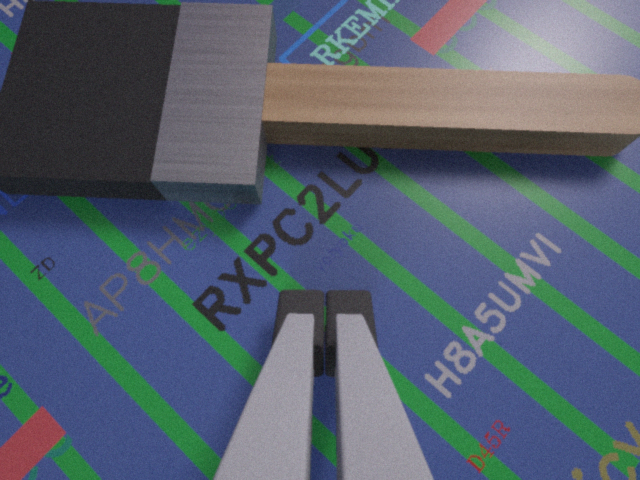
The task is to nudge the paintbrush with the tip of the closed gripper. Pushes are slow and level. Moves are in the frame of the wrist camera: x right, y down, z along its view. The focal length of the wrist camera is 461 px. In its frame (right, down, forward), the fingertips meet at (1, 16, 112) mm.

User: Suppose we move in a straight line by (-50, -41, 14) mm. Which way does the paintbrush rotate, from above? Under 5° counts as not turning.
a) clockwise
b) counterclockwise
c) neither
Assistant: a
